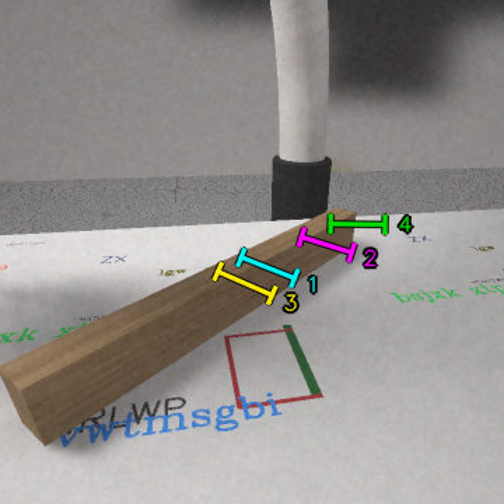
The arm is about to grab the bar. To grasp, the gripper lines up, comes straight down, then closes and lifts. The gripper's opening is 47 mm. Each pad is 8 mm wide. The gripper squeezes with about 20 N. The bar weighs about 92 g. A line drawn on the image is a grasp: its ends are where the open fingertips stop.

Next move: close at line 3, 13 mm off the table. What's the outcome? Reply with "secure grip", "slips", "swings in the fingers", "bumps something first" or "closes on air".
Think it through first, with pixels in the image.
Open fingertips: (217, 271) and (272, 295)
Way in: clear.
The fingers overlap it by 17 mm from their tips.
Width at the pads: 19 mm
Once gripped, the pads press on it head-on.
Weight: about 92 g
Center of mass: (244, 282), 2 mm horizontally from the middle of where it's gripped
The pads can hold that.
Answer: secure grip
